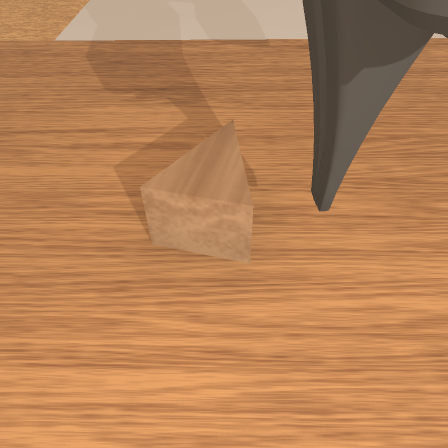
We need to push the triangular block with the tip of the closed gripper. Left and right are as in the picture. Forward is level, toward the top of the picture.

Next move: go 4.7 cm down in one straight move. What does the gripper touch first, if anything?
The table
